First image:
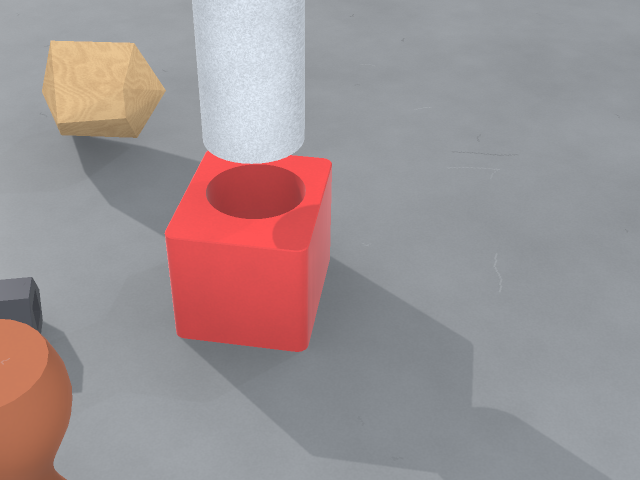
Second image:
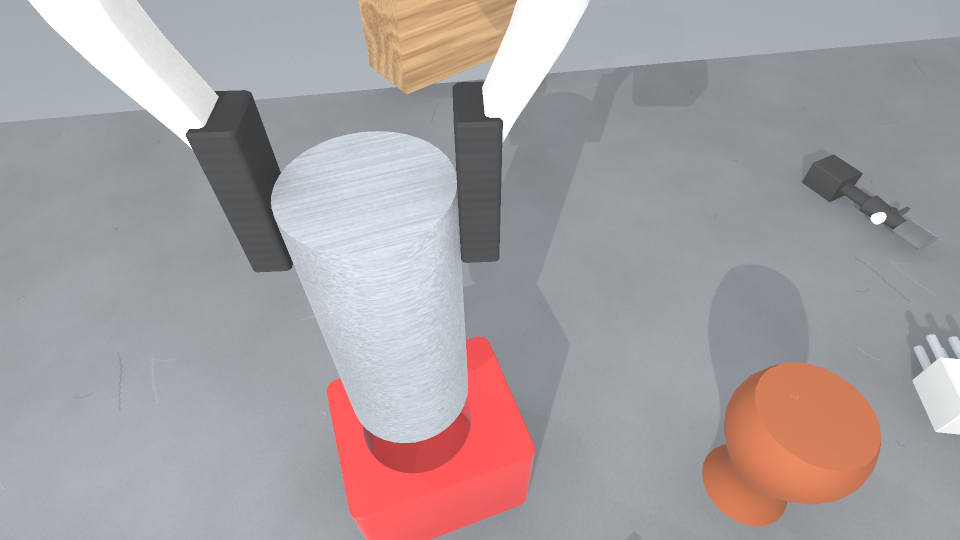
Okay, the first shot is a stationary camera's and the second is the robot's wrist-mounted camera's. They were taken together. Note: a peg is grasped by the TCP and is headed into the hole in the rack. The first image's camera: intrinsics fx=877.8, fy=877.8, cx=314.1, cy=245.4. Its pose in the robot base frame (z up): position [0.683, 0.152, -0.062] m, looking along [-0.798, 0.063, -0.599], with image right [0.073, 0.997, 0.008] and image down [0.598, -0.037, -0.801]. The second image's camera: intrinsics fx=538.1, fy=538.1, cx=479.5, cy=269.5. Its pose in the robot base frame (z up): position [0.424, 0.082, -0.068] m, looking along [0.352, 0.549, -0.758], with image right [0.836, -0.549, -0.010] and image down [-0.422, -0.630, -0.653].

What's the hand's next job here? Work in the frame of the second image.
It's lined up and straight, so guide it straight in.
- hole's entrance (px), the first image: [255, 190]
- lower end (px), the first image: [253, 137]
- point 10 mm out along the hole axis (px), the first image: [254, 163]
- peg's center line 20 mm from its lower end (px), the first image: [251, 77]
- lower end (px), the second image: [410, 386]
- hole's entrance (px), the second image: [417, 419]
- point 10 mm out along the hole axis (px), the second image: [413, 403]
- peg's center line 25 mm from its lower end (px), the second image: [398, 334]
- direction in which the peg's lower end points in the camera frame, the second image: [0.01, 0.65, 0.76]
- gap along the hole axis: 19.5 mm
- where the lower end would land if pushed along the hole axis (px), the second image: [417, 419]
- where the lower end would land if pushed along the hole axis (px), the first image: [255, 190]
